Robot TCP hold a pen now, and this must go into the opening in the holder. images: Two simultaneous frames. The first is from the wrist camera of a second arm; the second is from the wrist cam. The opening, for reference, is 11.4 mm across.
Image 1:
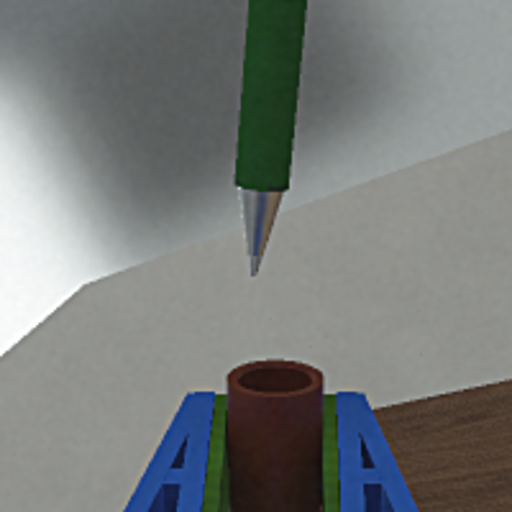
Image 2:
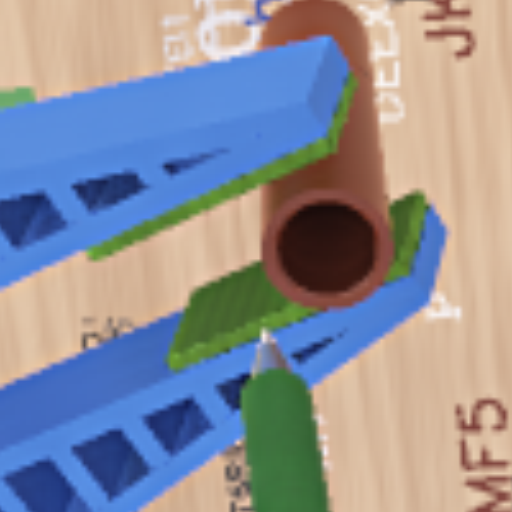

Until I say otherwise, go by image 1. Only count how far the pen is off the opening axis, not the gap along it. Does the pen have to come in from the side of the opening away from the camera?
No
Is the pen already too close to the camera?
Yes
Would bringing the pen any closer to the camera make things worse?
Yes
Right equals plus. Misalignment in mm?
-3.2 mm
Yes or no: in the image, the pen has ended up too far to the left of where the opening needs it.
Yes
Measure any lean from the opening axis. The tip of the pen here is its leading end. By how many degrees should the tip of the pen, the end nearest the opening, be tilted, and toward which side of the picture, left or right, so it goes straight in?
5° to the right
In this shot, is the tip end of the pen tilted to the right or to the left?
It's tilted to the left.
